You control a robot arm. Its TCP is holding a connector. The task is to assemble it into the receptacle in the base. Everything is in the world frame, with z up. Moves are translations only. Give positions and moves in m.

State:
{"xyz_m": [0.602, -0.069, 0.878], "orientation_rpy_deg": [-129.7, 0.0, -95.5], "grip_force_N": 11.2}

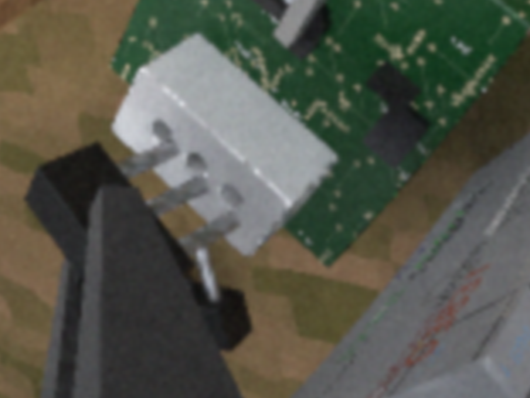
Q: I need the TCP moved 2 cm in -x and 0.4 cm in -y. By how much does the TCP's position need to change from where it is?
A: [-0.020, -0.004, 0.000]

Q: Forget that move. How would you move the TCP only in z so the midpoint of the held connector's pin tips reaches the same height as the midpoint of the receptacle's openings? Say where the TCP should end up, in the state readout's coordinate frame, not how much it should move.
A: [0.602, -0.069, 0.876]
